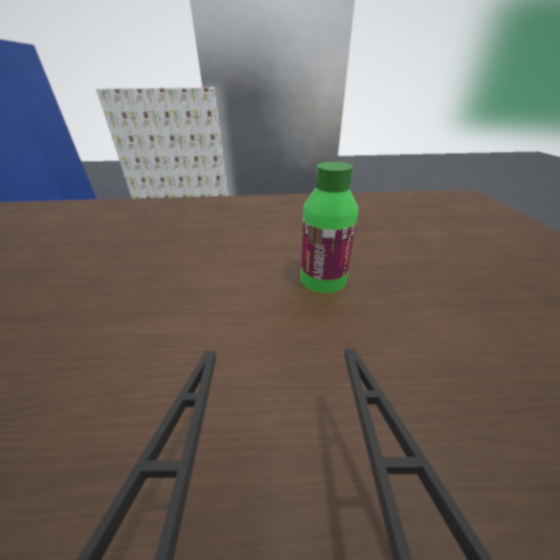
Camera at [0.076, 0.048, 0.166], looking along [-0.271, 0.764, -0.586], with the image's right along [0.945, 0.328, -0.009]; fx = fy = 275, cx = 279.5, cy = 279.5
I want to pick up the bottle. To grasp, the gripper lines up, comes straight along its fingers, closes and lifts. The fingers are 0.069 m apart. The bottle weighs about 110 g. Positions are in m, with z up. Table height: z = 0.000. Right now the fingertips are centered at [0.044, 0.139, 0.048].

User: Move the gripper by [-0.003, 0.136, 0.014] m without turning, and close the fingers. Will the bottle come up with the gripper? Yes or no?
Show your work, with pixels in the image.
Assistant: Open fingertips: [288, 226] and [366, 225]
Their height above the table: 0.062 m
Way in: clear.
The fingers overlap it by 0.018 m from their tips.
Width at the pads: 0.045 m
Once gripped, the pads press on it about 10° from head-on.
Weight: about 110 g
Center of mass: [327, 237]
The pads can hold that.
Answer: Yes

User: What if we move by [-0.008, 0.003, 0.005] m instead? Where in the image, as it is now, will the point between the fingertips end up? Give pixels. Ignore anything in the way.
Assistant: [268, 339]

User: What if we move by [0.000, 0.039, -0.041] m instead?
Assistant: [298, 349]

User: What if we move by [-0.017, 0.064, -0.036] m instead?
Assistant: [287, 316]

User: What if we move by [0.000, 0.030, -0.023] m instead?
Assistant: [295, 342]
